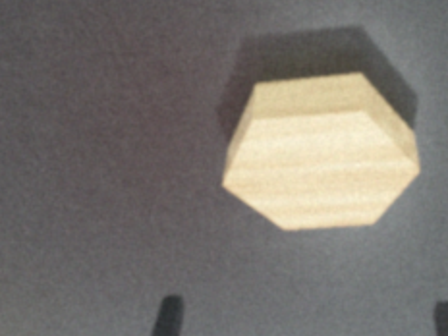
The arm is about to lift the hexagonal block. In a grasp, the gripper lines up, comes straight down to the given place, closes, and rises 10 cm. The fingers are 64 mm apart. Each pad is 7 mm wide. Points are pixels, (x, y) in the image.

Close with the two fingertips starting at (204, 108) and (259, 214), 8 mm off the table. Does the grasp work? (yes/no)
no
